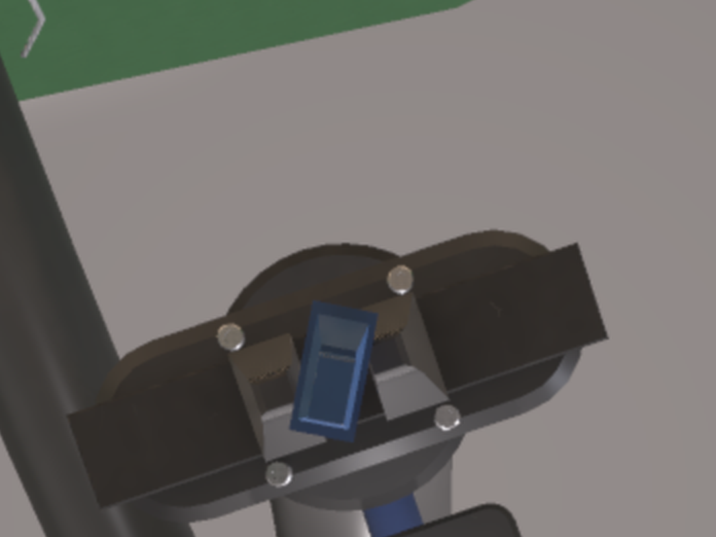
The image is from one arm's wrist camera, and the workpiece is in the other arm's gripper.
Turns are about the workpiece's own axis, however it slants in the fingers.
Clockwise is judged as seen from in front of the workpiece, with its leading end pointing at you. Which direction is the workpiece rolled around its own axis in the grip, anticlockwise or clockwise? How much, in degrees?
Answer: Clockwise, 30 degrees
